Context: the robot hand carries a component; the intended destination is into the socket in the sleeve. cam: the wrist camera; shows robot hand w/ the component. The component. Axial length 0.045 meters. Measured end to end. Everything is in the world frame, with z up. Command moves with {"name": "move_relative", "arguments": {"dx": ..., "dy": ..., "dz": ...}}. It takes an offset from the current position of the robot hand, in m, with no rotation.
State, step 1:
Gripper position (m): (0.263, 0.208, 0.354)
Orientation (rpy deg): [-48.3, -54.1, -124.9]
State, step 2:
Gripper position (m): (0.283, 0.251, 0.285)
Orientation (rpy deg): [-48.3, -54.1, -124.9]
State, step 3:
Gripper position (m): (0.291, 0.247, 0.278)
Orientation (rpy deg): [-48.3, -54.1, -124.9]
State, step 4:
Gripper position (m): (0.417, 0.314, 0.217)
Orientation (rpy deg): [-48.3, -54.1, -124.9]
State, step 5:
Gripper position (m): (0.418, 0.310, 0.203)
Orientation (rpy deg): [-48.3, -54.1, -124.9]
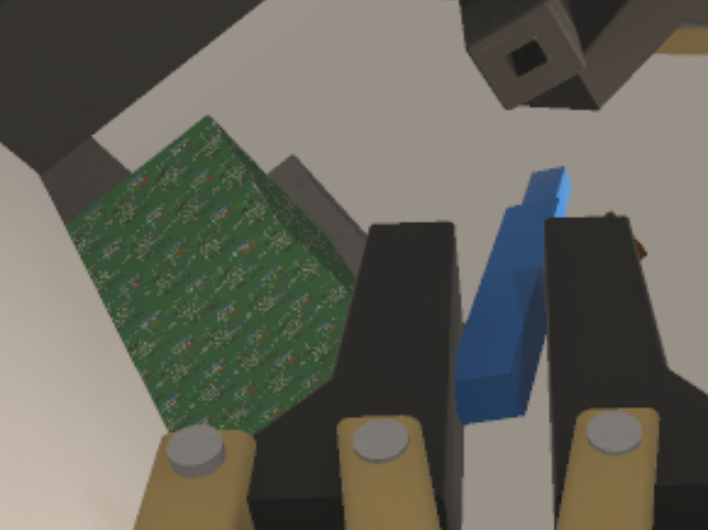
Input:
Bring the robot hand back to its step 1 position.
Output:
{"name": "move_relative", "arguments": {"dx": -0.155, "dy": -0.102, "dz": 0.151}}
